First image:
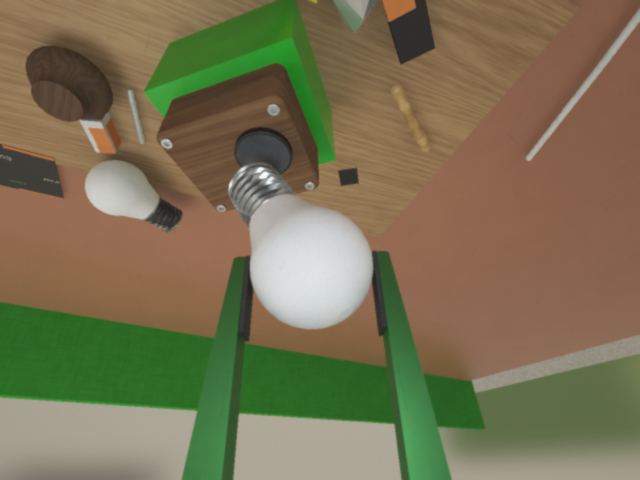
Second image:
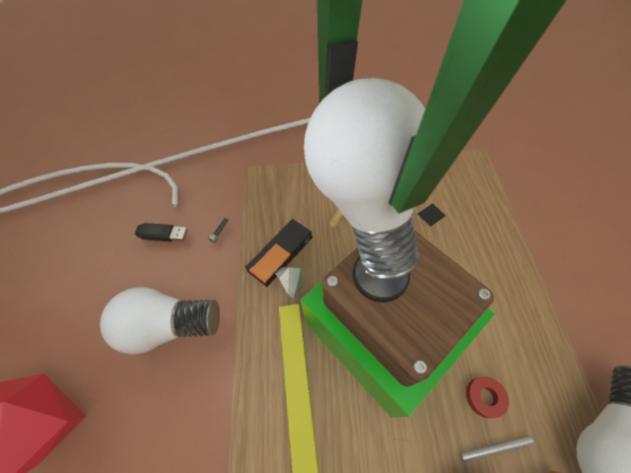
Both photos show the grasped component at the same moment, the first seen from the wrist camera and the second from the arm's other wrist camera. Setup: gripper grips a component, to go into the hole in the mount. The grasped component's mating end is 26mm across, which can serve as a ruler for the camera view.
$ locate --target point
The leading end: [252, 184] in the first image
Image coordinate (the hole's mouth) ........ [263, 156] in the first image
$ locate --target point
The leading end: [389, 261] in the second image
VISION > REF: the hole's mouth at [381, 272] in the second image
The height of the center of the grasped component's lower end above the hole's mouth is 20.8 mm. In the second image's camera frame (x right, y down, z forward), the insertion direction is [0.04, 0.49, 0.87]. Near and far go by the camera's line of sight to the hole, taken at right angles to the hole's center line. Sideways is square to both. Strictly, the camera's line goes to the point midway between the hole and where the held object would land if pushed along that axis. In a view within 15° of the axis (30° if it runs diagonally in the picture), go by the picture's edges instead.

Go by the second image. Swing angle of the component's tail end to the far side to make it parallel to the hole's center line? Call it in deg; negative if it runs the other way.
-19
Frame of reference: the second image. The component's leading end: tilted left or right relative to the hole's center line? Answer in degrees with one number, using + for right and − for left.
23
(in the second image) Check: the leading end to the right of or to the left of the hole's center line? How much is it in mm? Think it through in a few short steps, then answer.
Leading end at [389, 261], hole at [381, 272]
Gap along the axis ≈ 20.8 mm
Pushed straight in, it lands at [383, 278]
Its miss has a component of 3.9 px right
Scale that way ≈ 1.99 px/mm
Offset = 3.9 / 1.99 = 2.0 mm
Final answer: Right, 2.0 mm
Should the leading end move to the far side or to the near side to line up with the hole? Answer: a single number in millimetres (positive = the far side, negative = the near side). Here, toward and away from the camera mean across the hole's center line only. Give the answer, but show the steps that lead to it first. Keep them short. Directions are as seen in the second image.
The second image: leading end at [389, 261], hole at [381, 272]
The first image: leading end at [252, 184], hole at [263, 156]
Let g be the gap along the axis, d the offset away from the second image's camera, and s the offset to the right in the second image
s ≈ 1.9 mm
In the second image it looks 6.1 mm out along the axis: 0.42 g + 0.91 d - 0.01 s = 6.1
In the first image it looks 13.3 mm out along the axis: 0.64 g + 0.45 d + 0.62 s = 13.3
Solving: g = 21.0 mm, d = -3.0 mm
Final answer: 3.0
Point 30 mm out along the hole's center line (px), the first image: [258, 199]
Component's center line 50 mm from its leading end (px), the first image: [305, 257]
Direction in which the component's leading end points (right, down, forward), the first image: [-0.52, -0.66, 0.54]
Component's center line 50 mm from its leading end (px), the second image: [369, 160]
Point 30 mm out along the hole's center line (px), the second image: [390, 245]
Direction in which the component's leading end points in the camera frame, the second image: [0.27, 0.80, 0.53]
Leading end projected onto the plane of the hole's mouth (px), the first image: [256, 155]
